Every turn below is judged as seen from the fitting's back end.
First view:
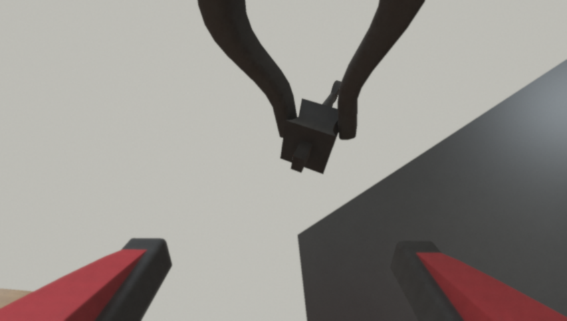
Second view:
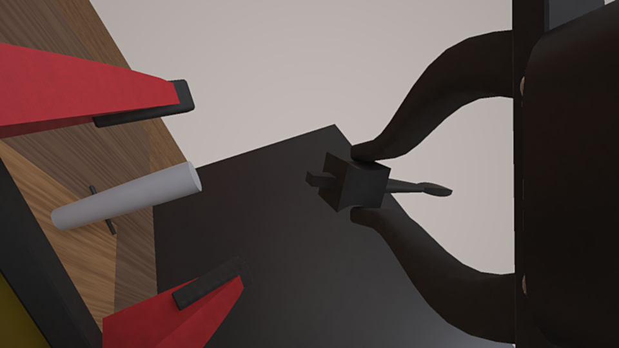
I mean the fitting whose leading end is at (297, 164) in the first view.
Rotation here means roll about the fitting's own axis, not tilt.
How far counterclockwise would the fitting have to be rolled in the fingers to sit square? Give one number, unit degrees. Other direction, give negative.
-18
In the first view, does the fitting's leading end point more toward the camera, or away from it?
toward
